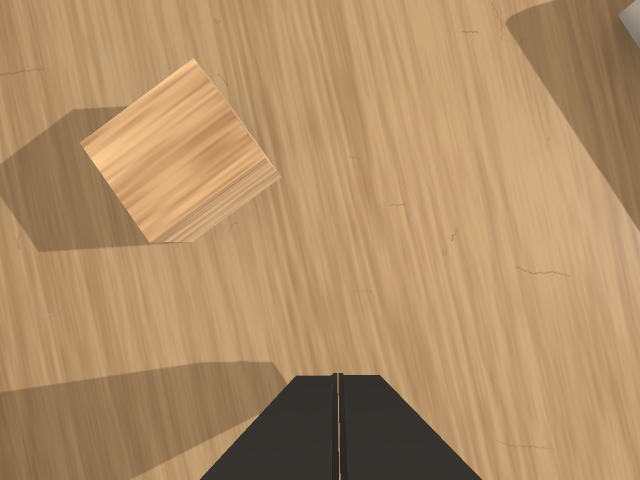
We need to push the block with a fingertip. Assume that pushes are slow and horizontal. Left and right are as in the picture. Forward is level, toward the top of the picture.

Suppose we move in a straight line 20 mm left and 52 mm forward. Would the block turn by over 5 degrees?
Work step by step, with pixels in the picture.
The push goes from [338, 389] to [245, 148].
In the picture, it goes mostly up.
The center of mass is at [192, 162].
The push's line passes right of the center of mass.
Pushing up, right of the center of mass, turns it counterclockwise.
Answer: Yes.

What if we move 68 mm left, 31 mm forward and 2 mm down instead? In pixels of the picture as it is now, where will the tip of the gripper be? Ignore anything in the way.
[39, 244]

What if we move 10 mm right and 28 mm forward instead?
[386, 260]
